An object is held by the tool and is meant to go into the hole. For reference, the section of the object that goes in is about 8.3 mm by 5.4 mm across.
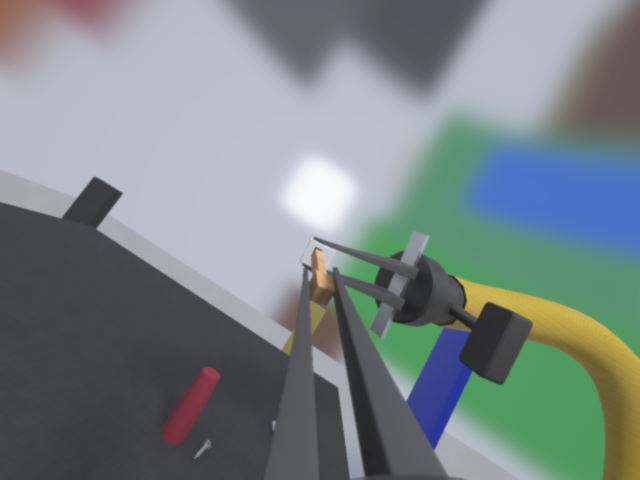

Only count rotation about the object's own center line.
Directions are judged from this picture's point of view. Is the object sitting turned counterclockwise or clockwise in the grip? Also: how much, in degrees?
Clockwise, 29°
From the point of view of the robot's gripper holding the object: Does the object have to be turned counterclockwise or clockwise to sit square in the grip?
Counterclockwise
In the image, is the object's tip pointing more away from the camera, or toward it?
Away
